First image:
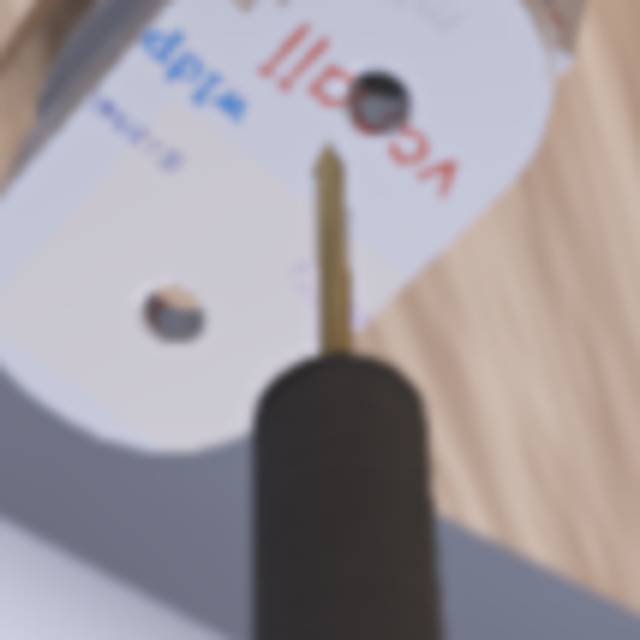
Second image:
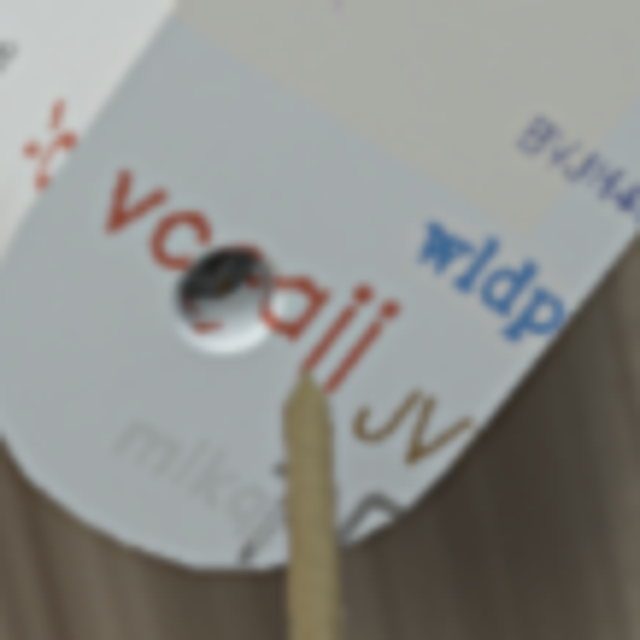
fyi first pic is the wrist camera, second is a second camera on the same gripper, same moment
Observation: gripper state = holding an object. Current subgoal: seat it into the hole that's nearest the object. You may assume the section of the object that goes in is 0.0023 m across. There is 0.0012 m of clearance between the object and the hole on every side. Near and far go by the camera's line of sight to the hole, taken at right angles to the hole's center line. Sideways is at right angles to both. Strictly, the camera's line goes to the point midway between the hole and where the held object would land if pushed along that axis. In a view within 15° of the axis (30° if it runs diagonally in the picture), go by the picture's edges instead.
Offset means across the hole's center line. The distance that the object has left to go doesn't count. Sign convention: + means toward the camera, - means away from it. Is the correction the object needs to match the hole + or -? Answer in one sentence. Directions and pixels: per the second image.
The correction is +.
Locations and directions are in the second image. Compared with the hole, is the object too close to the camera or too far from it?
Too far
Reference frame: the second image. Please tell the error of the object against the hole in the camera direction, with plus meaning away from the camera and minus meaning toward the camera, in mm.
+1.3 mm
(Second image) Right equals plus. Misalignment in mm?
2.0 mm
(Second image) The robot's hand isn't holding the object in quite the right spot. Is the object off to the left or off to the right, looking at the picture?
It's off to the right.
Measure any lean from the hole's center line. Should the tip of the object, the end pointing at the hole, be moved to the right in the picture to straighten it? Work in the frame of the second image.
No
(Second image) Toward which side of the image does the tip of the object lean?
Right
